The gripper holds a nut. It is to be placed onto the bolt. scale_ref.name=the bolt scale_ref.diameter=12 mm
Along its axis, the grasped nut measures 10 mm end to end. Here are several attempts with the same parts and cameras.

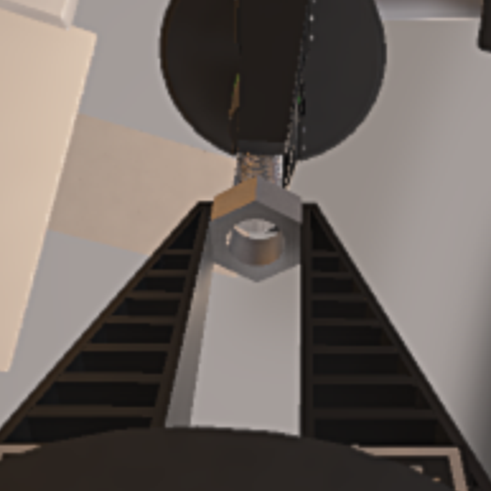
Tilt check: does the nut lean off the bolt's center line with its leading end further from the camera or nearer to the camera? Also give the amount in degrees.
2° nearer
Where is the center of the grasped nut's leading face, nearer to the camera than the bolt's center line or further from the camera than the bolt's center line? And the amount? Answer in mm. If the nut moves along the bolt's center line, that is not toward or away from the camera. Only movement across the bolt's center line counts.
4.1 mm nearer
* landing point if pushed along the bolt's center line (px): [260, 199]

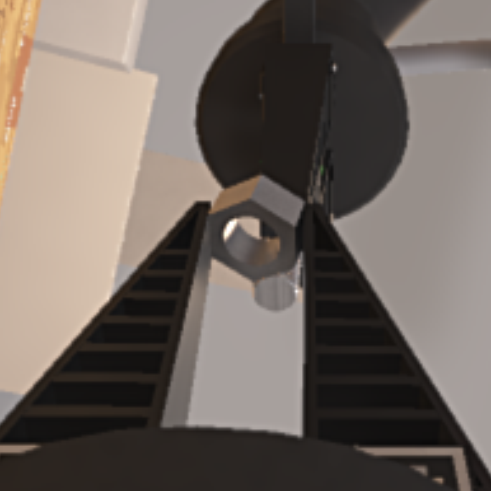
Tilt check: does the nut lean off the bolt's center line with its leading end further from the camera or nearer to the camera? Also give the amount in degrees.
4° nearer
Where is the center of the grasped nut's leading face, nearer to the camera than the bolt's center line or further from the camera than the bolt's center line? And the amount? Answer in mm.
28.7 mm nearer
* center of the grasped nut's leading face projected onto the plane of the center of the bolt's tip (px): [266, 194]

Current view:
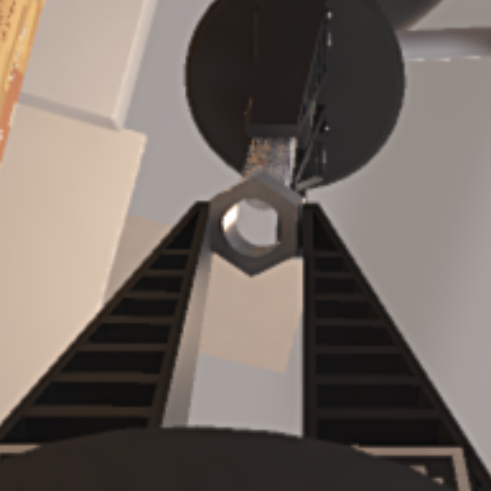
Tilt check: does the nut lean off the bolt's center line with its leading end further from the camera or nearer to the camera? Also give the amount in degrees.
12° further
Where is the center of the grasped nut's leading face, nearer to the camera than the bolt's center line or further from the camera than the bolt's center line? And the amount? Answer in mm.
2.4 mm further
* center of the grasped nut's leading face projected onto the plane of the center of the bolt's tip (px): [266, 199]

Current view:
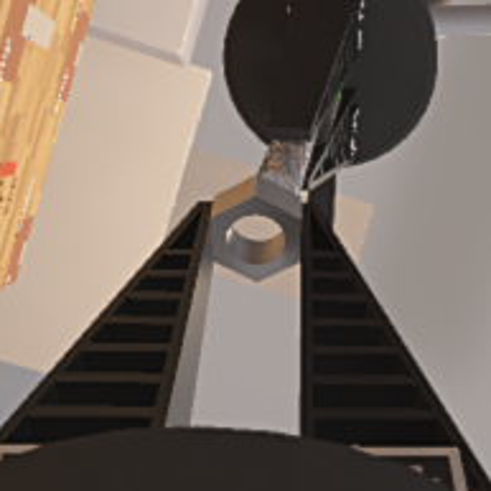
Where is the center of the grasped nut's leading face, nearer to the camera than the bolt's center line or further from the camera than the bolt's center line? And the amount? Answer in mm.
5.2 mm nearer
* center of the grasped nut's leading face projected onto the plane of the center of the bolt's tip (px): [274, 173]

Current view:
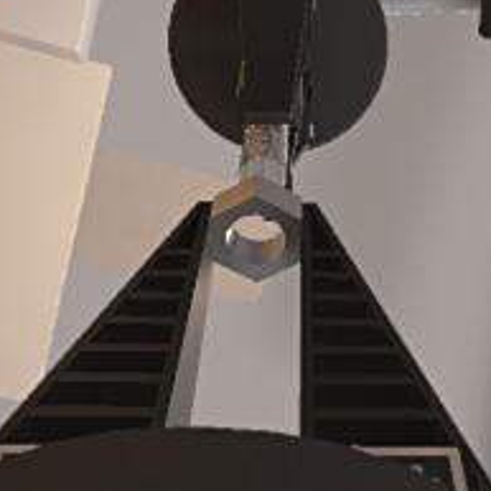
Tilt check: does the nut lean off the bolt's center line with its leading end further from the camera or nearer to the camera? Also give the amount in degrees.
0°
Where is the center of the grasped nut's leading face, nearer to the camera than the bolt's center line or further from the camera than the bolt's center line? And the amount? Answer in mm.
0.0 mm
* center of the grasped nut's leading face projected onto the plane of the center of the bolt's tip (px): [261, 178]

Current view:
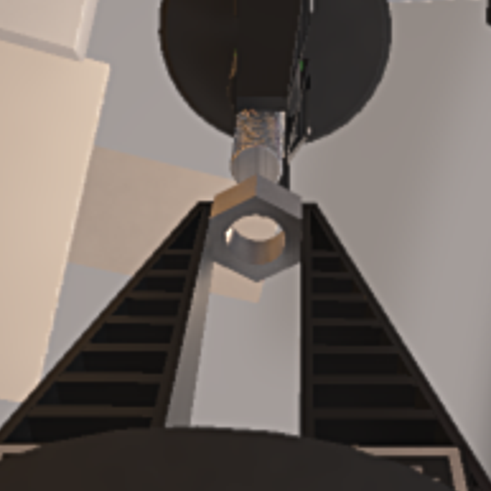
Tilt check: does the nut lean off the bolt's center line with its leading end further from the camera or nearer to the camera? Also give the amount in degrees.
0°
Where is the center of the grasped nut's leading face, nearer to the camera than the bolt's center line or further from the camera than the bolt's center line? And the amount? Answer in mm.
9.5 mm further
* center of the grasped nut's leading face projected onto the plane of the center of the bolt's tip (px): [259, 207]

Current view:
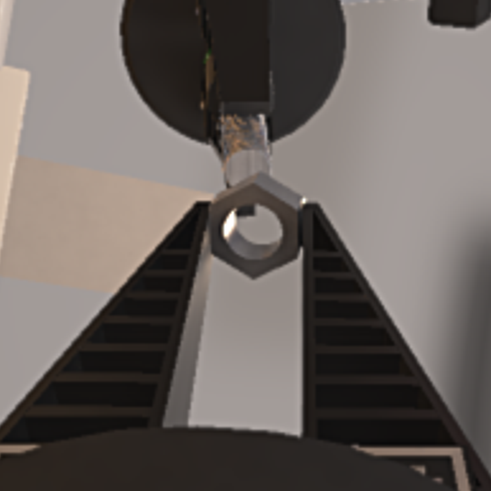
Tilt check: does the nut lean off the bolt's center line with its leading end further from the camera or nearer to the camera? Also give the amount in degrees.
14° further
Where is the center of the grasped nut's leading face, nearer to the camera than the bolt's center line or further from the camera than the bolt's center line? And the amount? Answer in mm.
4.6 mm further
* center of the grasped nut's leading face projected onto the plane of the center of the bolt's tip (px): [257, 186]

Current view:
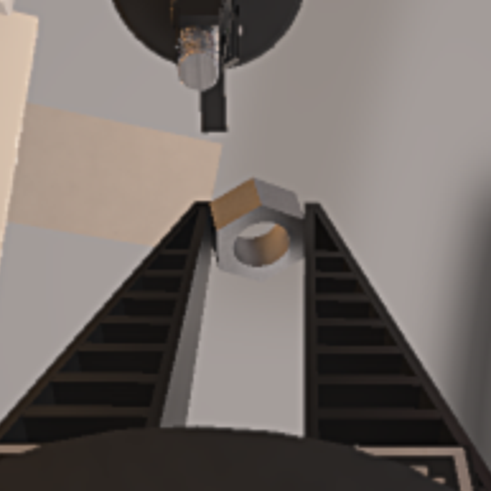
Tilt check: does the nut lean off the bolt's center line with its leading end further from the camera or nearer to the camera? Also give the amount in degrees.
5° nearer
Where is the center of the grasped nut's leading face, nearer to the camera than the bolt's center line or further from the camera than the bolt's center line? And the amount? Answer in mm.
4.6 mm further
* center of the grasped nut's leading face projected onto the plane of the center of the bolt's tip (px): [245, 88]
